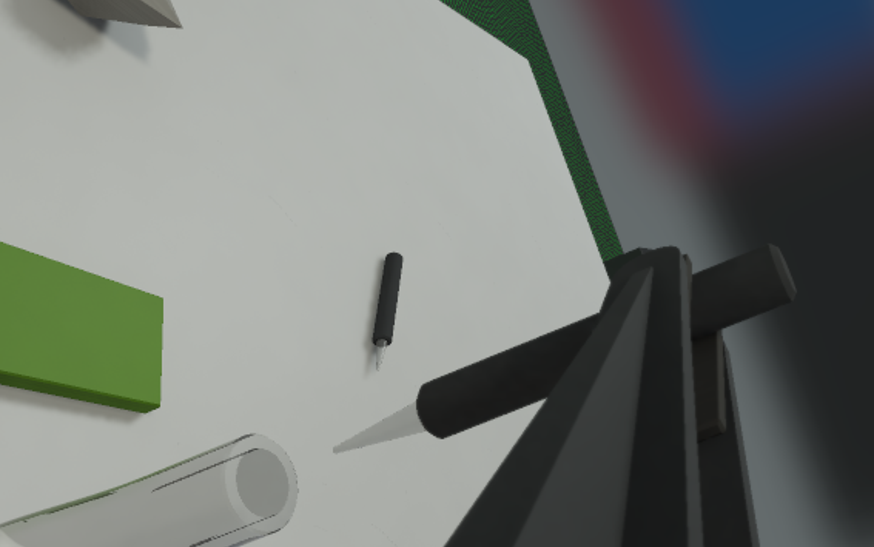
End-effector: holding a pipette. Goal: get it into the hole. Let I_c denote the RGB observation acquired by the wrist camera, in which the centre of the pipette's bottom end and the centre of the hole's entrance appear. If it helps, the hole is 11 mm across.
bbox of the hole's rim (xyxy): [236, 448, 288, 517]
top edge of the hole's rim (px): (252, 449)
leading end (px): (334, 450)
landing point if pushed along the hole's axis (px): (281, 471)
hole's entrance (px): (263, 482)
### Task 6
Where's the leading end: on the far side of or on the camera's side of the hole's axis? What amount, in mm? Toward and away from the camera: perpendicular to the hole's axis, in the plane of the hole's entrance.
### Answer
far side, 5 mm
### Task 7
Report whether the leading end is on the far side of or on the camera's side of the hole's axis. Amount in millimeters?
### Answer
far side, 5 mm
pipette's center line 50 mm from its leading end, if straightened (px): (612, 339)
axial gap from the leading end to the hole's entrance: 10 mm
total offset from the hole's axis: 5 mm
